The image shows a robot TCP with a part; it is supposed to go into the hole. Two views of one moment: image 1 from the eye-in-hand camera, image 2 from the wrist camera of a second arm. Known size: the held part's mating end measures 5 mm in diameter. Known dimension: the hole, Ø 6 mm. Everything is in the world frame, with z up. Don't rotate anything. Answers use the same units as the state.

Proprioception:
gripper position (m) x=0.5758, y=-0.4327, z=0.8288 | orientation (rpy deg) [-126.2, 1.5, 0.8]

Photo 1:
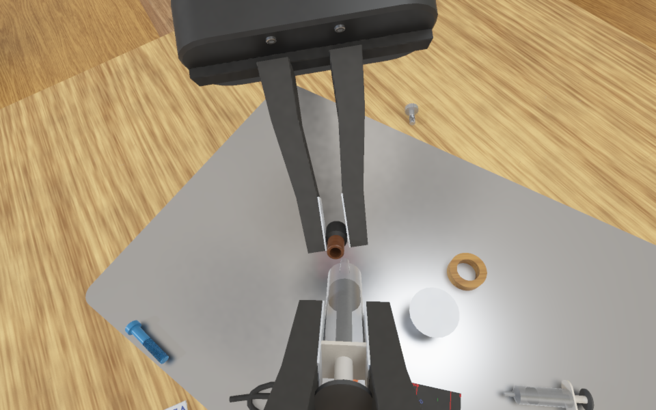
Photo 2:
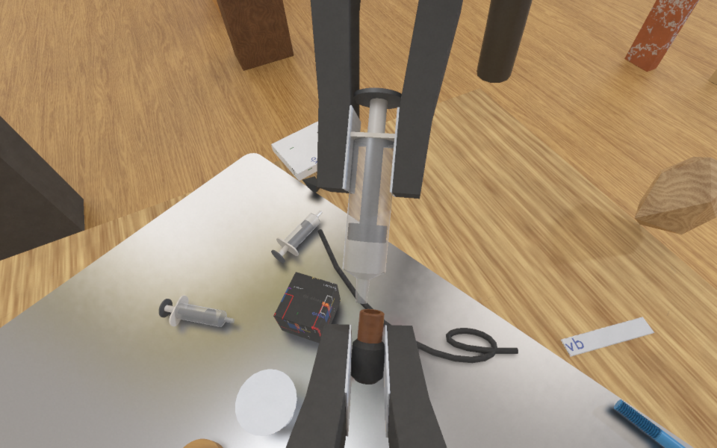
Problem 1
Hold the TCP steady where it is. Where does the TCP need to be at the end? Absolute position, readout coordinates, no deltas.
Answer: x=0.5758, y=-0.4327, z=0.8288
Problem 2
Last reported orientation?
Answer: [-126.2, 1.5, 0.8]
